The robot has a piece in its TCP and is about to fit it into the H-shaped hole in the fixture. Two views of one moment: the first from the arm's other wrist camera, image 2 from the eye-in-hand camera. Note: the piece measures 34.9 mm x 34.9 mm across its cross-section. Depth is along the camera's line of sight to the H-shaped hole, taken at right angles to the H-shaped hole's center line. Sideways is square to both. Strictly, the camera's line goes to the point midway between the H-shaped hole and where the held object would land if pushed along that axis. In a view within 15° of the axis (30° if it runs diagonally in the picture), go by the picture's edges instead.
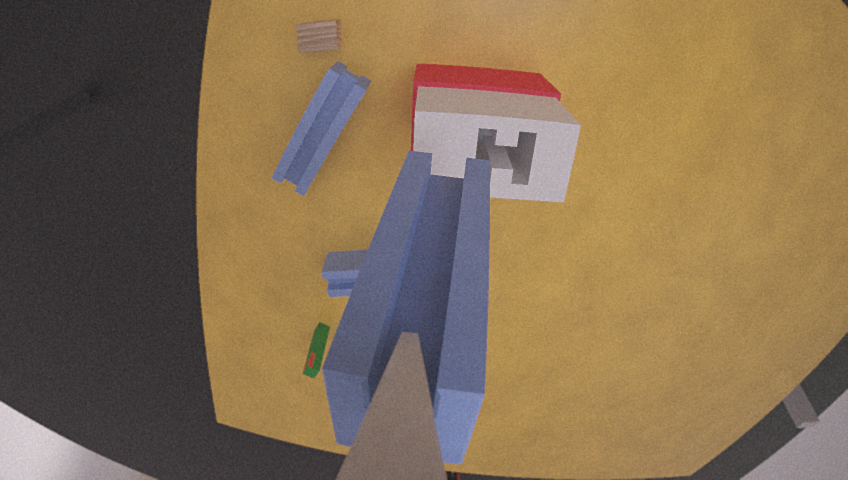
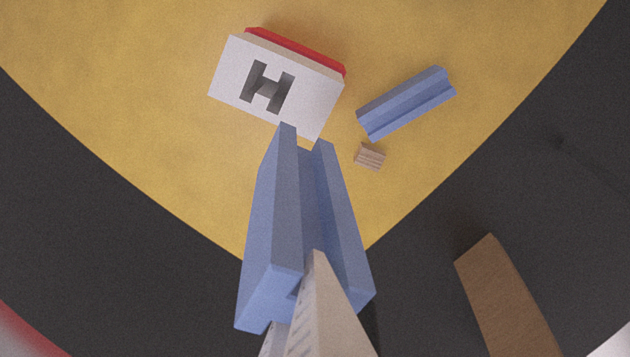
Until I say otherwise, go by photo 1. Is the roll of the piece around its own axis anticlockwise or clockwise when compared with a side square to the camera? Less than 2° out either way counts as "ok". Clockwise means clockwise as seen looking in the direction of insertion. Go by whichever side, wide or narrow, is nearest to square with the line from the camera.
anticlockwise

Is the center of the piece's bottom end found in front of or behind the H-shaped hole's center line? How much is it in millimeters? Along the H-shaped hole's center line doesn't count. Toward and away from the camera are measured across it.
24 mm in front

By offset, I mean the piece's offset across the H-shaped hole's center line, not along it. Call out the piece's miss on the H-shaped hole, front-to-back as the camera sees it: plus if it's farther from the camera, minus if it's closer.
-24 mm
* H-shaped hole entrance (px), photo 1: (504, 157)
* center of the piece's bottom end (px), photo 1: (445, 189)
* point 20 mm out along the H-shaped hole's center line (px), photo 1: (509, 171)
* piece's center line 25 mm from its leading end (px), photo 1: (440, 219)
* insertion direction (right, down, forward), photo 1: [0.02, -0.57, 0.82]
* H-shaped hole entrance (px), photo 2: (266, 87)
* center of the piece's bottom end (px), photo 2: (294, 155)
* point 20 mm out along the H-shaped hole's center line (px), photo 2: (261, 92)
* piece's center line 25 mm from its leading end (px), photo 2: (295, 175)
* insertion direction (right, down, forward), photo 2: [0.04, -0.46, 0.89]
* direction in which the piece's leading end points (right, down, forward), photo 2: [-0.07, -0.49, 0.87]
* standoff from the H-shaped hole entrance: 72 mm
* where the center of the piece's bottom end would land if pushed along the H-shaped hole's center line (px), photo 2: (303, 121)
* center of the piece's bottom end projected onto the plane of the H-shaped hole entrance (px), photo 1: (442, 133)

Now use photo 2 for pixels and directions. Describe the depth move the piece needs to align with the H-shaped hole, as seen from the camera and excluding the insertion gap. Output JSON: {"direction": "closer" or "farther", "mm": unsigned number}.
{"direction": "closer", "mm": 11}

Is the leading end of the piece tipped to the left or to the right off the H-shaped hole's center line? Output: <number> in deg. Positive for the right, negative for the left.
-7
